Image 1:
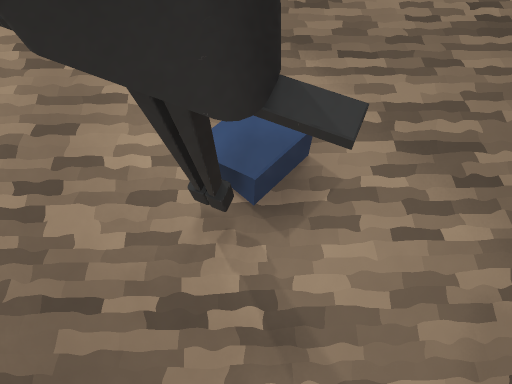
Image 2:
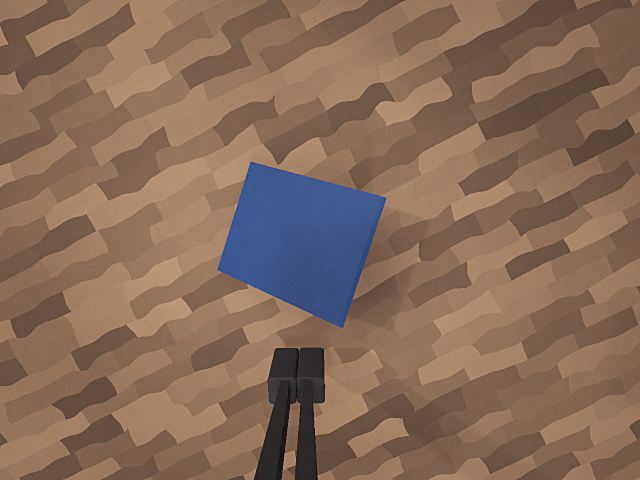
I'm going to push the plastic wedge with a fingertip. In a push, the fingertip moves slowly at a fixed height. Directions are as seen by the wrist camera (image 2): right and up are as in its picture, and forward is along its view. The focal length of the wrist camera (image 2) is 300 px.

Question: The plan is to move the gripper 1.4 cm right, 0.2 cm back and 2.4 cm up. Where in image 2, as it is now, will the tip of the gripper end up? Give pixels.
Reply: (331, 305)

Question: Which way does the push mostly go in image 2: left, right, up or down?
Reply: up

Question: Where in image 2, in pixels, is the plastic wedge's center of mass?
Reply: (311, 242)

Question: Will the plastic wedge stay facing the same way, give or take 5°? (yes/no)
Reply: no

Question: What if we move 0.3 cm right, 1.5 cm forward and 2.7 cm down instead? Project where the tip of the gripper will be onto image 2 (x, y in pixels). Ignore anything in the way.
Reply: (307, 402)

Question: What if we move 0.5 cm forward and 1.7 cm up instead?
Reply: (300, 317)

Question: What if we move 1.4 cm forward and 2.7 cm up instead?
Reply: (301, 292)

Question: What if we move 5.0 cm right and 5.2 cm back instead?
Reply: (474, 436)

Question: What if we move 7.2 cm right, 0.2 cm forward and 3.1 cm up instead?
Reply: (460, 287)
